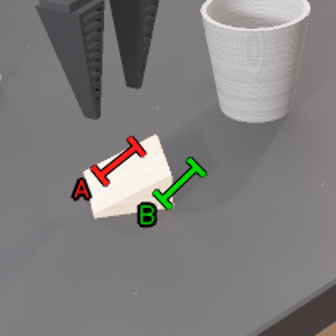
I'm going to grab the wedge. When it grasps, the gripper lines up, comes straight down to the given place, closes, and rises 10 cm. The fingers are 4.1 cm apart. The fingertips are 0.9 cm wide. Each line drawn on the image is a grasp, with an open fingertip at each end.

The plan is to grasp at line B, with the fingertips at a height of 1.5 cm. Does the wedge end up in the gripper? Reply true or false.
false
